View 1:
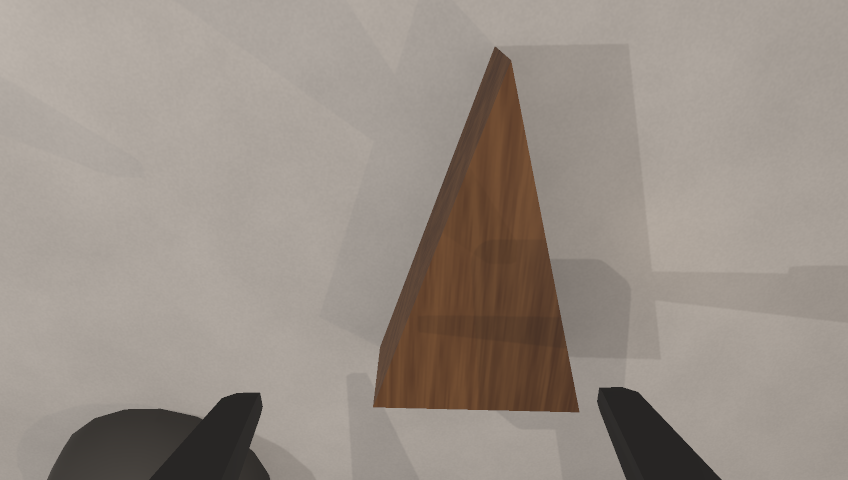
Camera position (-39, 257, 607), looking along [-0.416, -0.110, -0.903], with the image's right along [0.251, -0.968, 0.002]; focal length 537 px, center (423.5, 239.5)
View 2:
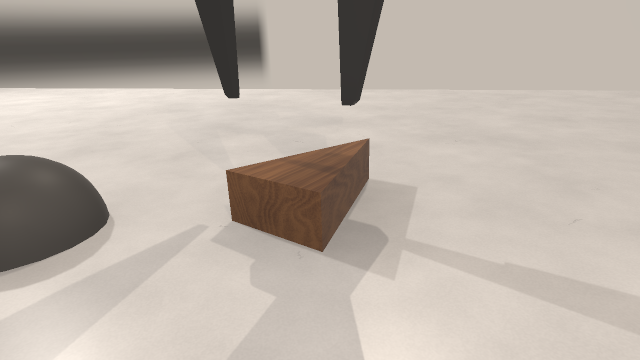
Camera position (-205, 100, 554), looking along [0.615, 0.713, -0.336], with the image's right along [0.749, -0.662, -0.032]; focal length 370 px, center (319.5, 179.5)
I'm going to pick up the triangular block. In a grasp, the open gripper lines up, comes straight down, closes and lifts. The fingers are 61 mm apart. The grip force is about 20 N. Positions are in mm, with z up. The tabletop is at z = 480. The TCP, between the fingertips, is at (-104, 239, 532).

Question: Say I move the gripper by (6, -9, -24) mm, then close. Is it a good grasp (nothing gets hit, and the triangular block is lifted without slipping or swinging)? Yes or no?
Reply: No

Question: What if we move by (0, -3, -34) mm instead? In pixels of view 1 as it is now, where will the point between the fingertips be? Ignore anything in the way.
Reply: (439, 299)
